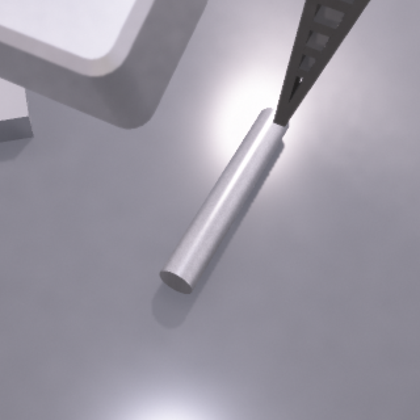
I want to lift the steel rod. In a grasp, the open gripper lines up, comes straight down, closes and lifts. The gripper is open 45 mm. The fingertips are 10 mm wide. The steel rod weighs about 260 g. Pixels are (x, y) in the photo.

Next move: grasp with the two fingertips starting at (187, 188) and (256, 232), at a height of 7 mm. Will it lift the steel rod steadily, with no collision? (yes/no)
yes
